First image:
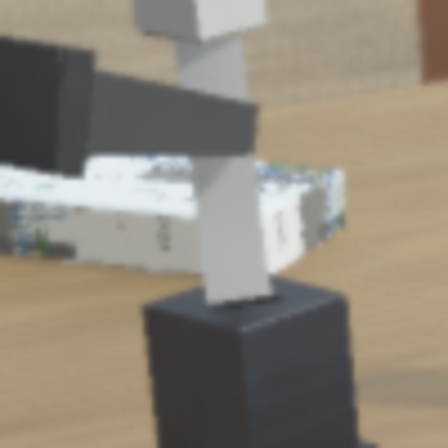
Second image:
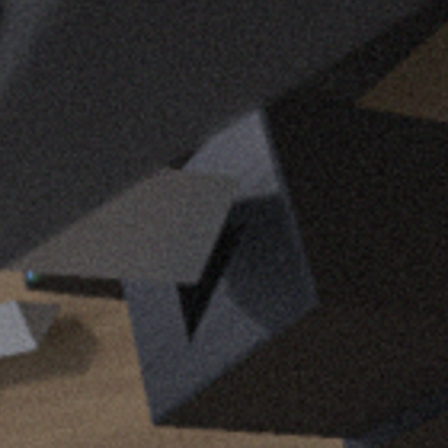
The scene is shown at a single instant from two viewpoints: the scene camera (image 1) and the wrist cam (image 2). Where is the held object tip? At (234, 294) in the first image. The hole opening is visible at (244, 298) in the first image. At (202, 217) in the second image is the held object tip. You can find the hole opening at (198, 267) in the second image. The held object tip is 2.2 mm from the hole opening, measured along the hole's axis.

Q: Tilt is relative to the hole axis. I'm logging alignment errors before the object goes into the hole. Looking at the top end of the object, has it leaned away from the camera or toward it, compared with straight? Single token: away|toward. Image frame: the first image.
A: away
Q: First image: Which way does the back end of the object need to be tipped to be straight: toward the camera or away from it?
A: The back end needs to be tipped toward the camera.
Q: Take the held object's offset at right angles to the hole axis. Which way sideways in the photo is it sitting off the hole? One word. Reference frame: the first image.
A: left
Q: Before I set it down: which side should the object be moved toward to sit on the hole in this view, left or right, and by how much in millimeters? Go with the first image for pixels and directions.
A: Right, 1.6 millimeters
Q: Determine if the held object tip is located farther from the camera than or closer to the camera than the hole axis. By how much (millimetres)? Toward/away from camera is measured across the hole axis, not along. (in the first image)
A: closer, 4.7 mm
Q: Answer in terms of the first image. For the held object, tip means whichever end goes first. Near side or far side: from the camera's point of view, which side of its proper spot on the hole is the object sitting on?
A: Near side
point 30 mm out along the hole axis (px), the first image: (226, 114)
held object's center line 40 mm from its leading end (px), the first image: (203, 43)
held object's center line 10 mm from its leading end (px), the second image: (108, 209)
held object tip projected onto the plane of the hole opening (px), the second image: (221, 220)
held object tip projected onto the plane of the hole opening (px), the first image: (235, 307)
